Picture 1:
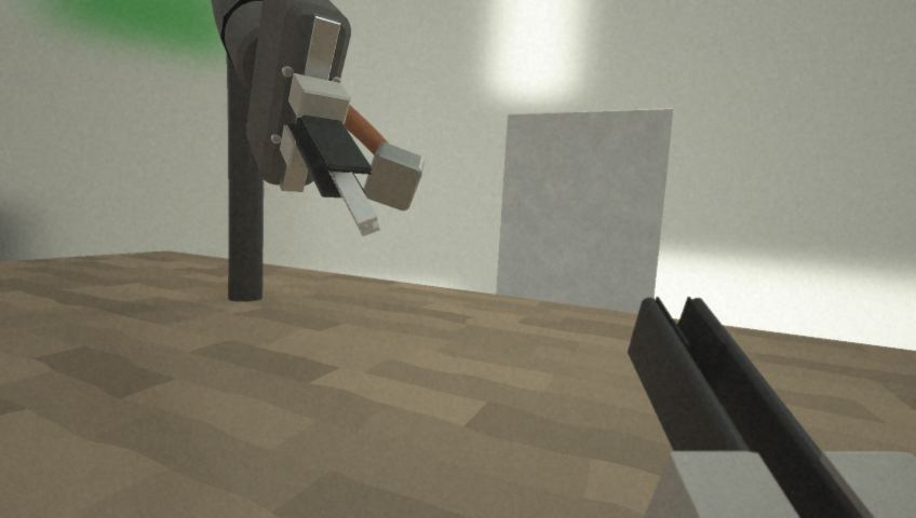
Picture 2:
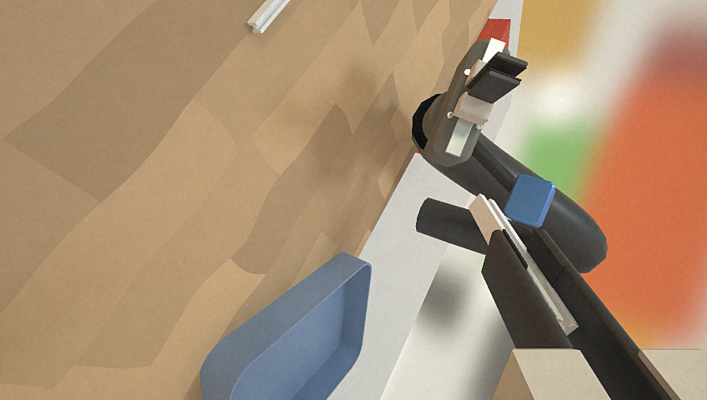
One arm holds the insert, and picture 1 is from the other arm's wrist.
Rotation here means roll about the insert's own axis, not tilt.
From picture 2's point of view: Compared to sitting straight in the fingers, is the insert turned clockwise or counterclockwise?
clockwise
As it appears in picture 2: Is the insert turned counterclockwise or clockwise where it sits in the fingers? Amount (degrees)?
clockwise, 27.5°
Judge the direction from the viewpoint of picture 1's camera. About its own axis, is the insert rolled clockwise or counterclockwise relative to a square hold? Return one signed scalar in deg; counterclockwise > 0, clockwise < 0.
27.5
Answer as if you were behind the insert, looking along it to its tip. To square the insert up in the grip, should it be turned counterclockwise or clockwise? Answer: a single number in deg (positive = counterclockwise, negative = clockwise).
27.5
